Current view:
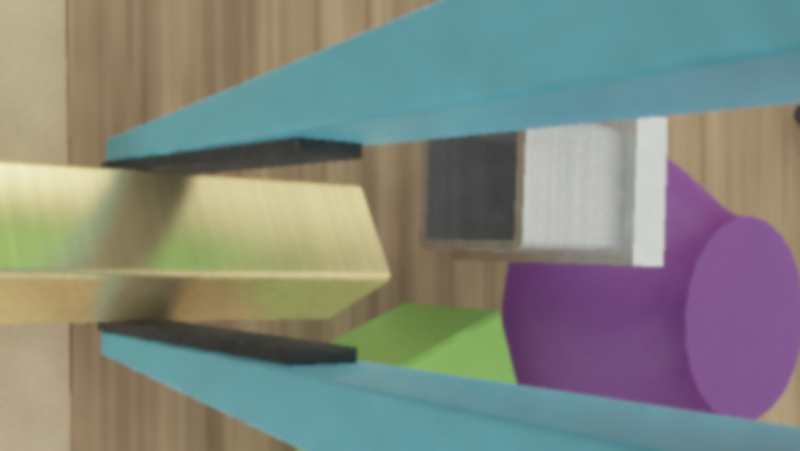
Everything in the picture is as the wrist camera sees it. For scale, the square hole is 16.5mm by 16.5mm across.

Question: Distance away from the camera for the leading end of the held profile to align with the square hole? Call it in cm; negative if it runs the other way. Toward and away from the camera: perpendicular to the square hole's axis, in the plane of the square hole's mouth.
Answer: -0.58
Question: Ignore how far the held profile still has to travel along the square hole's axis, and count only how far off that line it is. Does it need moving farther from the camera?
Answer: No.
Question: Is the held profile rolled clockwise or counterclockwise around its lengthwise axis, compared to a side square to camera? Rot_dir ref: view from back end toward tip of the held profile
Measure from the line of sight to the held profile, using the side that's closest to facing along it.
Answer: counterclockwise
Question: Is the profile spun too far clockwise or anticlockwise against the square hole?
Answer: anticlockwise
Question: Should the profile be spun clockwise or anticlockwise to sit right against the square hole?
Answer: clockwise
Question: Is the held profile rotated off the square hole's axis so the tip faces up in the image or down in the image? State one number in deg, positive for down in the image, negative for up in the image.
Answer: 0
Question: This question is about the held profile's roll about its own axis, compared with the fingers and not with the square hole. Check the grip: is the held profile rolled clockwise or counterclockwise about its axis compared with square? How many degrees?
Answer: counterclockwise, 27 degrees
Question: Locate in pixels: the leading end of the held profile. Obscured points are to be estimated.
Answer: [341, 253]
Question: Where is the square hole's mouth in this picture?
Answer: [469, 184]
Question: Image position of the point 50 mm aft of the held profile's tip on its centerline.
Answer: [24, 245]
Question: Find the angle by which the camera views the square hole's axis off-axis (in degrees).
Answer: 42 degrees
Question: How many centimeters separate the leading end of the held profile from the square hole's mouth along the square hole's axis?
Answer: 1.85 cm
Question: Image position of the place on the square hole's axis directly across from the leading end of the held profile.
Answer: [375, 176]
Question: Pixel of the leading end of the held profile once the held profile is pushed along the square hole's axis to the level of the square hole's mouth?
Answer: [434, 256]
